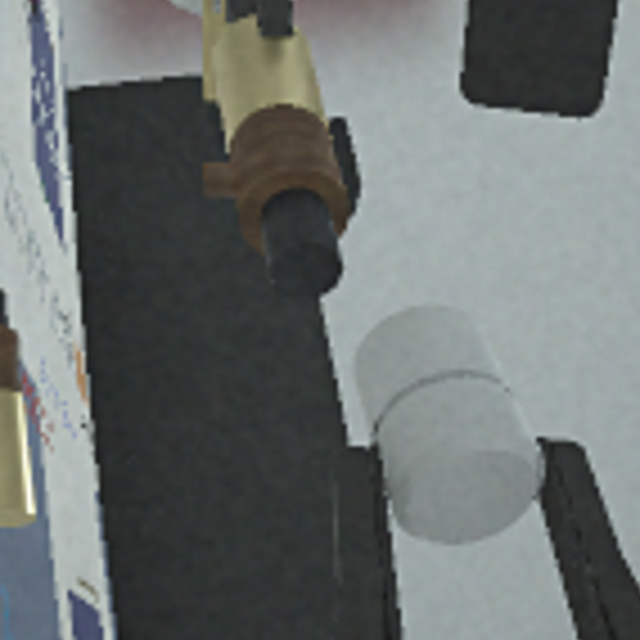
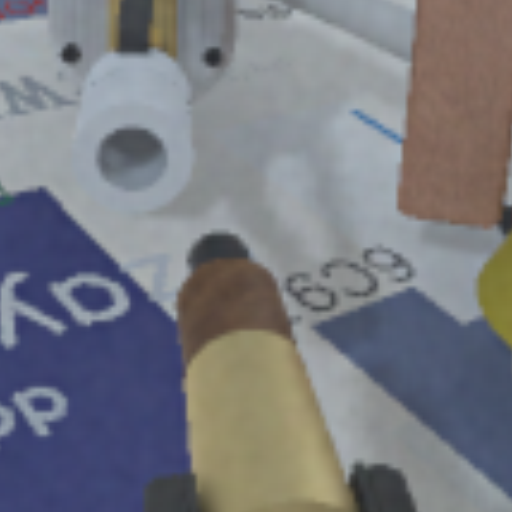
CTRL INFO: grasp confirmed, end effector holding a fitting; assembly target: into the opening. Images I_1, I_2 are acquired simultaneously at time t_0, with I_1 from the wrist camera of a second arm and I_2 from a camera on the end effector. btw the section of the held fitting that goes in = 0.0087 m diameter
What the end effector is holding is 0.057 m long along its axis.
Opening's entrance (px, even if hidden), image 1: (420, 361)
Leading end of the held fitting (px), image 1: (306, 272)
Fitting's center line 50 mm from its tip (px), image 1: (266, 80)
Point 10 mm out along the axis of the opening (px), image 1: (403, 314)
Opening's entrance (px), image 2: (132, 159)
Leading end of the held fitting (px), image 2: (217, 257)
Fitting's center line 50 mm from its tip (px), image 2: (273, 507)
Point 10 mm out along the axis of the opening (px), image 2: (129, 193)
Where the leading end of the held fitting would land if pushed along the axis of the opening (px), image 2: (217, 248)
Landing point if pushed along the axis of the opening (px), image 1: (309, 283)
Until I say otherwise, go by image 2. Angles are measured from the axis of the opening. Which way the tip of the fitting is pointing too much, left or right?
It points too much to the left.
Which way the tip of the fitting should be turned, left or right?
It should be turned to the right.
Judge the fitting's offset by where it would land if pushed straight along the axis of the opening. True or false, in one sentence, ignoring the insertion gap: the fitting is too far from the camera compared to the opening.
True, it is too far from the camera.
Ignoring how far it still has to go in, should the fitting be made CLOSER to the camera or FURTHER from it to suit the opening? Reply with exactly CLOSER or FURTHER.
CLOSER
